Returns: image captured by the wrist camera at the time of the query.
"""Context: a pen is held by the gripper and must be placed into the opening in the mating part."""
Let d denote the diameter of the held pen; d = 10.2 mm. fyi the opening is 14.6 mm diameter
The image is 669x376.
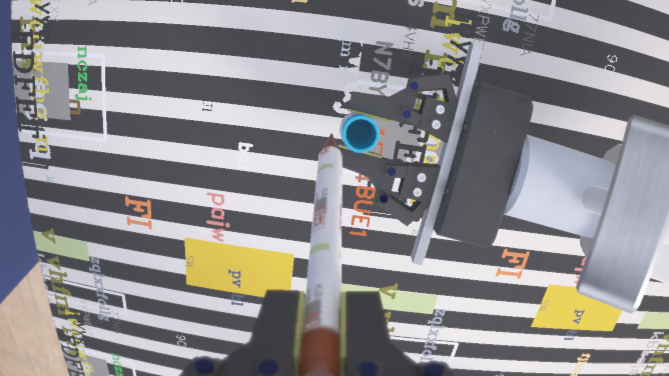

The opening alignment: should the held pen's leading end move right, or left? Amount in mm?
14.1 mm right

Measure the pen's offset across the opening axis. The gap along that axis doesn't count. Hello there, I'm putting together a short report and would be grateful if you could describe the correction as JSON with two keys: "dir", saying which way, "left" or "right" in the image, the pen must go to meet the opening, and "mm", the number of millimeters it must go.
{"dir": "right", "mm": 14.1}

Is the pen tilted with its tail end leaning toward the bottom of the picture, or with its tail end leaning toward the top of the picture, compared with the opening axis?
down

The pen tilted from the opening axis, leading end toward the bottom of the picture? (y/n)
no

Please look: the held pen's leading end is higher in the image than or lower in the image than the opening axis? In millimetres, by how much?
0.2 mm higher

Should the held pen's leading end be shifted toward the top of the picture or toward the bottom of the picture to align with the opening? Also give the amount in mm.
0.2 mm down
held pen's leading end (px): (331, 134)
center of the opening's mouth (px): (360, 134)
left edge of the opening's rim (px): (345, 134)
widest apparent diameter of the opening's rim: 30 px
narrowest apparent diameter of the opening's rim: 30 px
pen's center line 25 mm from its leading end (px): (330, 158)
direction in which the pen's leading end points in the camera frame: [0.01, -0.52, 0.85]

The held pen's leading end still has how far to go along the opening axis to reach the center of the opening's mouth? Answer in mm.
Unclear from nearly end-on: about 0 to 19 mm. A side view would settle it.
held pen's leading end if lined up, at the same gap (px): (361, 134)
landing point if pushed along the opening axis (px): (331, 133)
